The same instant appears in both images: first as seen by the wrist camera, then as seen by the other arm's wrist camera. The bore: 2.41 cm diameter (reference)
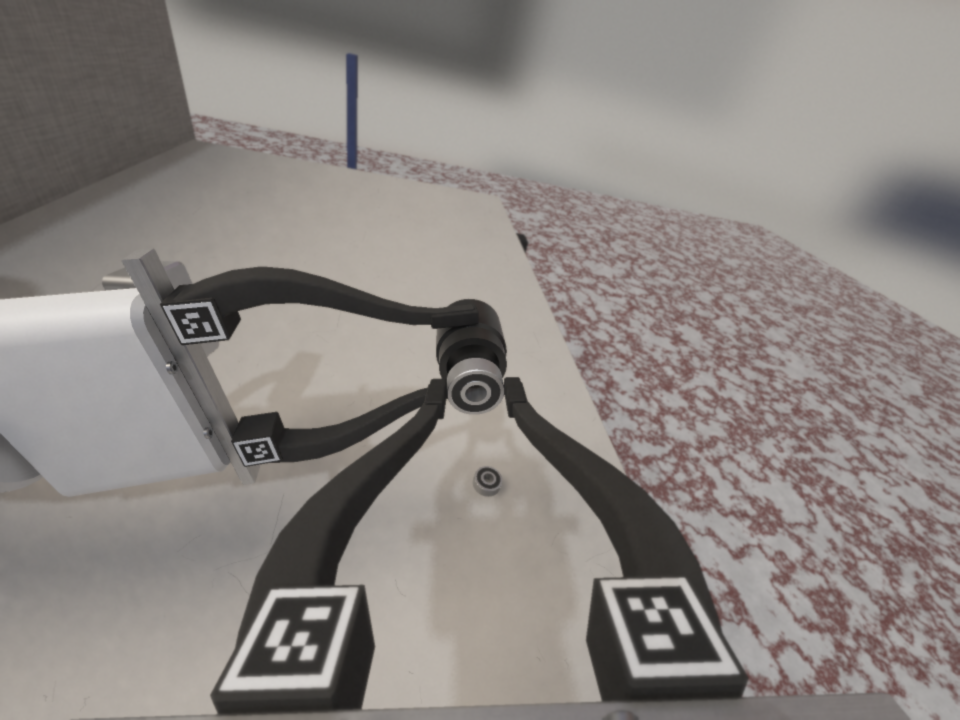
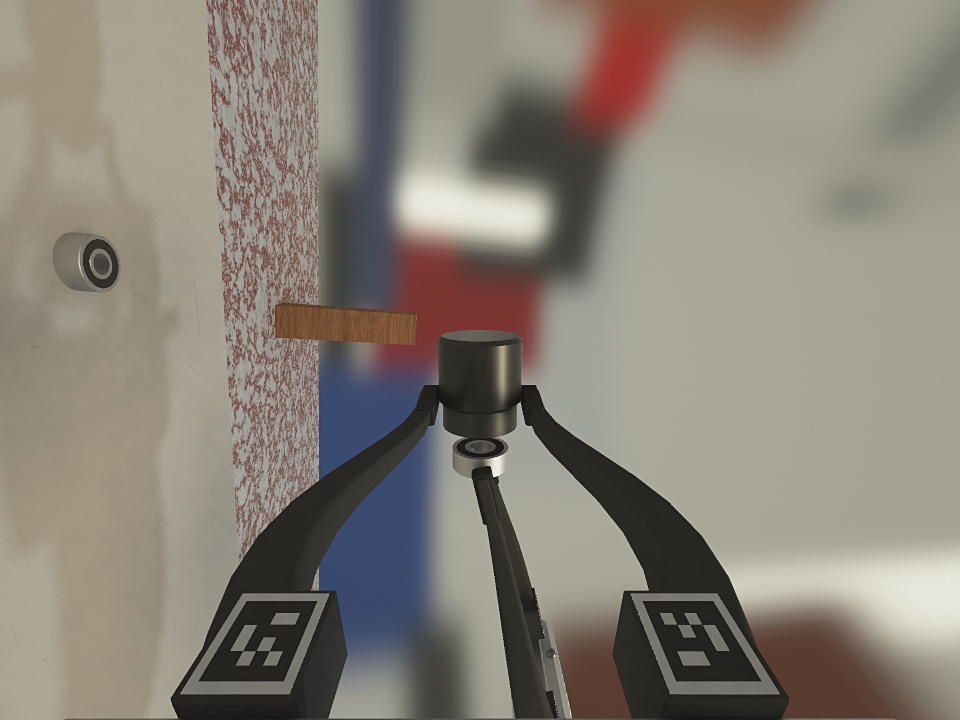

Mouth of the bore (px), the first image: (473, 367)
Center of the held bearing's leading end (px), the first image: (474, 380)
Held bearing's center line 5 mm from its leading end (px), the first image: (475, 388)
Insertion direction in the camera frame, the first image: [-0.08, -0.56, 0.82]
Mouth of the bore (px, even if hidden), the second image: (479, 423)
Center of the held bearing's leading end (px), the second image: (480, 446)
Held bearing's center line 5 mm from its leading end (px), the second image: (480, 457)
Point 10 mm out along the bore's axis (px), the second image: (479, 445)
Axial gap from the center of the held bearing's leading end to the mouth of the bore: 10.3 mm
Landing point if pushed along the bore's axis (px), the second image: (480, 423)
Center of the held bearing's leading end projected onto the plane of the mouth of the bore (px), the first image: (473, 366)
